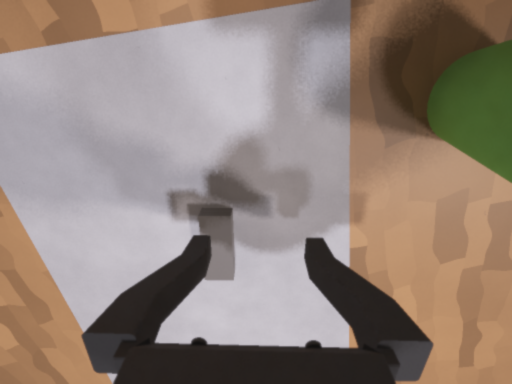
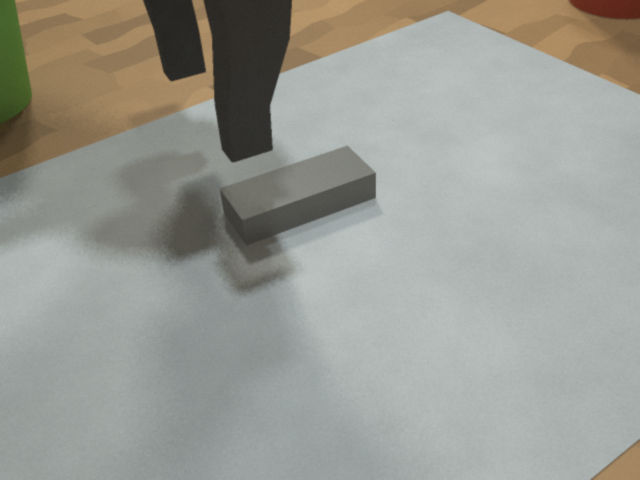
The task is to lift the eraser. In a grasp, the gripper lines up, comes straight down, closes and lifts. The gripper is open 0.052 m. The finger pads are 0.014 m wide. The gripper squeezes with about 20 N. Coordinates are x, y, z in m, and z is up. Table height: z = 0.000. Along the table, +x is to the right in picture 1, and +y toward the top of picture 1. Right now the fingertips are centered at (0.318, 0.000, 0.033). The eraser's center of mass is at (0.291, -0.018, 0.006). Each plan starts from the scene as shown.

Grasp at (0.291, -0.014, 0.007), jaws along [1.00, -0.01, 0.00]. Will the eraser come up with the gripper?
Yes.

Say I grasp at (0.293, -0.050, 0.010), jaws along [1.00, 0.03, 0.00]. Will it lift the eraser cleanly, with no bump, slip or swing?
No.

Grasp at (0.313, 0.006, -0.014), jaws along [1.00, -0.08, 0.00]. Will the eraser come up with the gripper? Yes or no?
No

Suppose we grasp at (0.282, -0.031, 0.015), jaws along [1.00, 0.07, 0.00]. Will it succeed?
No.

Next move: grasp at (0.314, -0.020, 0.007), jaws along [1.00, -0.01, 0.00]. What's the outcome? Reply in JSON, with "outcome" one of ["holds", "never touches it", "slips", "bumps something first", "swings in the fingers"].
{"outcome": "bumps something first"}

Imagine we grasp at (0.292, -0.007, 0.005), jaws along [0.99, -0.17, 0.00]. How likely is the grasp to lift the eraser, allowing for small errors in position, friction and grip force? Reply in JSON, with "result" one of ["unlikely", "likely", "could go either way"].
{"result": "likely"}

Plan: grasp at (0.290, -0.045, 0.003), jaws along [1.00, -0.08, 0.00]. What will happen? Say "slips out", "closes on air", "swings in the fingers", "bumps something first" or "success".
success

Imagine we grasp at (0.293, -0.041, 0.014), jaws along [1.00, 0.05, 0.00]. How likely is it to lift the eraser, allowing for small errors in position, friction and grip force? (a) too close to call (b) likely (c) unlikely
c

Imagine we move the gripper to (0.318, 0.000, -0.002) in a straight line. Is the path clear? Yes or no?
No

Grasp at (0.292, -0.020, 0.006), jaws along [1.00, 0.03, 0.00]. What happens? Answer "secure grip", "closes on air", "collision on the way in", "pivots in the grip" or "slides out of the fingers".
secure grip

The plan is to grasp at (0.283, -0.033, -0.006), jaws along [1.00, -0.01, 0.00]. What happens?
A finger hits the table on the way in.

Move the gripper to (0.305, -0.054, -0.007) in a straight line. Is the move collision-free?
No
